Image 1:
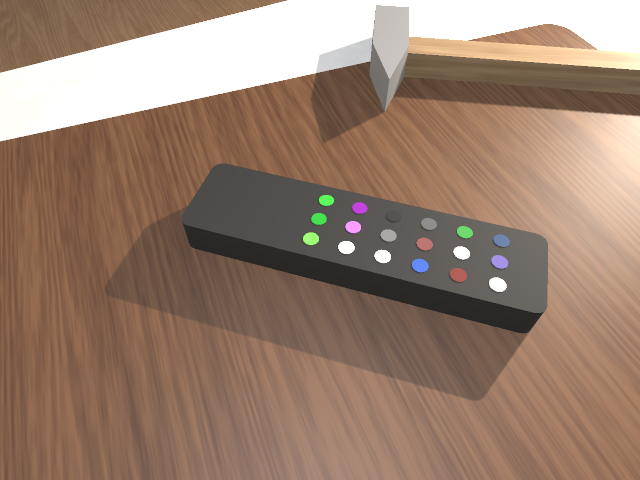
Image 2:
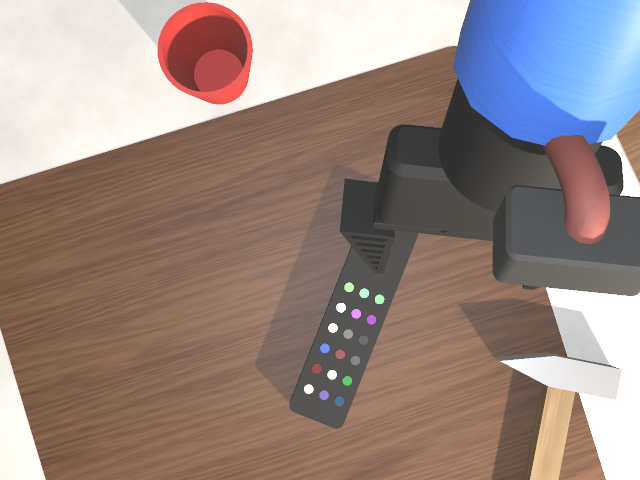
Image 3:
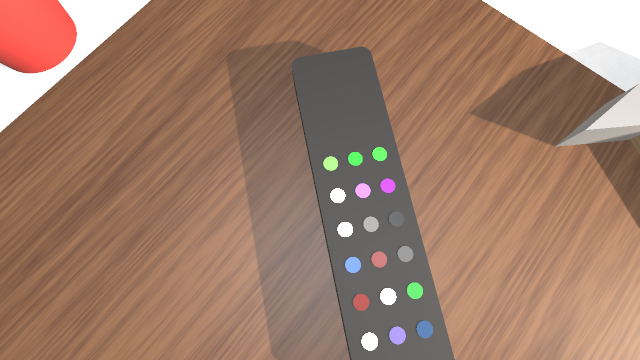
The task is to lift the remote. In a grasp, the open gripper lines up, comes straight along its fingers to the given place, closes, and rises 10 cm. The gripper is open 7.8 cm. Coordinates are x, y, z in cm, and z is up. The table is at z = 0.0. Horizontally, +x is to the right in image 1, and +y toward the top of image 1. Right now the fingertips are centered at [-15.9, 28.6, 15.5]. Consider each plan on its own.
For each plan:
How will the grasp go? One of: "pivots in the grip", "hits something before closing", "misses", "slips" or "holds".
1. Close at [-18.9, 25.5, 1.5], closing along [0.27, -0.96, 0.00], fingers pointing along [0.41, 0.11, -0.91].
slips
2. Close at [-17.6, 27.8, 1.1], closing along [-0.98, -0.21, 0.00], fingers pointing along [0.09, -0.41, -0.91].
slips
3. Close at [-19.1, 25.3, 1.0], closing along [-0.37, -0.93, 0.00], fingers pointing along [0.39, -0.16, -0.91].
holds
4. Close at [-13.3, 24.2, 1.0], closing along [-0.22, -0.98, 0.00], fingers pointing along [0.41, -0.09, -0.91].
holds
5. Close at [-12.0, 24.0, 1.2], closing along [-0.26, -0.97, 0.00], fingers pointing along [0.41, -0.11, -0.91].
holds
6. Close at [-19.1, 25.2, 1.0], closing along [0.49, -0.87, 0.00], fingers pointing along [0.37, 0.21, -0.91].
slips
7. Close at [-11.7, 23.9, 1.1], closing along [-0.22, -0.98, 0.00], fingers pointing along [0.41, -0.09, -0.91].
holds
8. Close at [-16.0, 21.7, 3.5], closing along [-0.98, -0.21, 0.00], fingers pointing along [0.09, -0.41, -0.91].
misses
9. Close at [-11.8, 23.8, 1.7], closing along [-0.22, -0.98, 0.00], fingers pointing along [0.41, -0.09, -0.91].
holds
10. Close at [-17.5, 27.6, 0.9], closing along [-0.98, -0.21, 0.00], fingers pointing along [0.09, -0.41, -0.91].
slips
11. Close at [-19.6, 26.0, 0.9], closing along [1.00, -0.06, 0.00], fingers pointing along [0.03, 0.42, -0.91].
hits something before closing
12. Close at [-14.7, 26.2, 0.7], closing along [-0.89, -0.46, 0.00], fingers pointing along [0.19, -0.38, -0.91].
hits something before closing
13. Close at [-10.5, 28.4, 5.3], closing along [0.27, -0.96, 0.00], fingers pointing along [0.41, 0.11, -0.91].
misses
